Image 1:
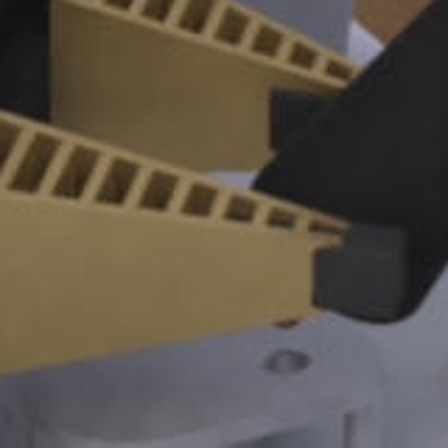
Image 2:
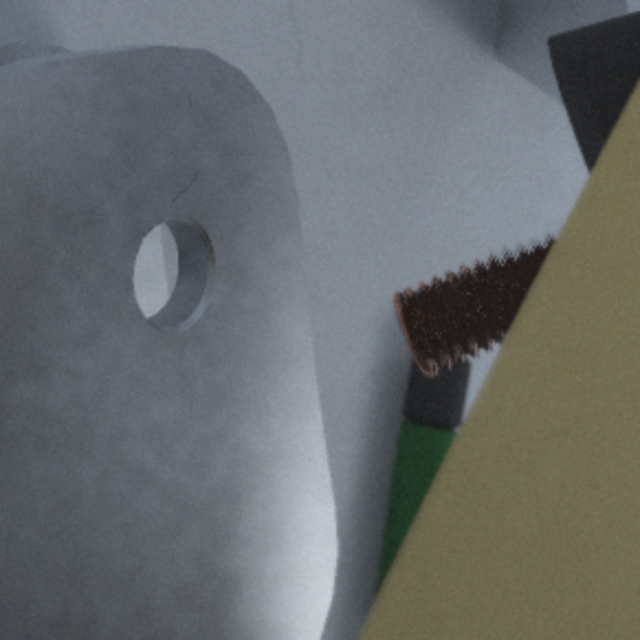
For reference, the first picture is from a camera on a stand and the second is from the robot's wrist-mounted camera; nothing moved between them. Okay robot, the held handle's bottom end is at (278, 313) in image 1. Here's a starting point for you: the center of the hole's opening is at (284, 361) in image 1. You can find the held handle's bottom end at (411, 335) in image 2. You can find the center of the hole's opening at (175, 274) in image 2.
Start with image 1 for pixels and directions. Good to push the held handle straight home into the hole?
No. Tilt the held handle's rear end 32.0° to the left and 19.3° away from the viewer, pivoting on its leading end. Move the held handle 0.6 mm to the right and 9.6 mm away from the viewer. Then slide it straight in.
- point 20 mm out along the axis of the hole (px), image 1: (281, 227)
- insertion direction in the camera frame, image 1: [0.01, 0.97, 0.26]
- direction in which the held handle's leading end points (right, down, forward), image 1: [-0.54, 0.71, 0.45]
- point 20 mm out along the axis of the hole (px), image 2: (452, 325)
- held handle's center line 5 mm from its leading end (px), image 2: (483, 305)
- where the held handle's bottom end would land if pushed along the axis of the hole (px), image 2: (268, 308)
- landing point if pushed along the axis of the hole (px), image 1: (280, 393)
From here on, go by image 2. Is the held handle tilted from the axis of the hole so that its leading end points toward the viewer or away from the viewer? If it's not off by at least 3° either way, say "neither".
toward
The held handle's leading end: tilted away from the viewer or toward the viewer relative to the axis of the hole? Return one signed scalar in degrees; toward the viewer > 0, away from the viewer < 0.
20.4
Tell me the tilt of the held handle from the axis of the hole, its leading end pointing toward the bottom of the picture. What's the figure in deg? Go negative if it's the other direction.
31.3
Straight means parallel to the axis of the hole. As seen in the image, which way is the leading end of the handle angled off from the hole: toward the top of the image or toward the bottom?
bottom
